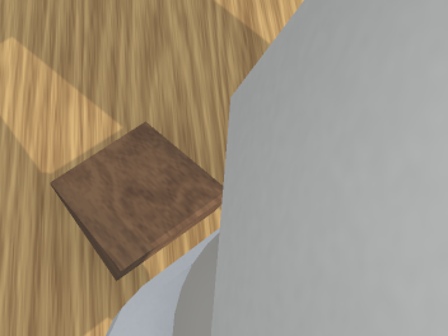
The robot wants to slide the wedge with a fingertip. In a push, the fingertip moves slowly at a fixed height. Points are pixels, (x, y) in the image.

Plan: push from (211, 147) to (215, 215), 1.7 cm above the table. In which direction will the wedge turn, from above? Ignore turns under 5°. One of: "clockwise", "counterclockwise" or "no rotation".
clockwise
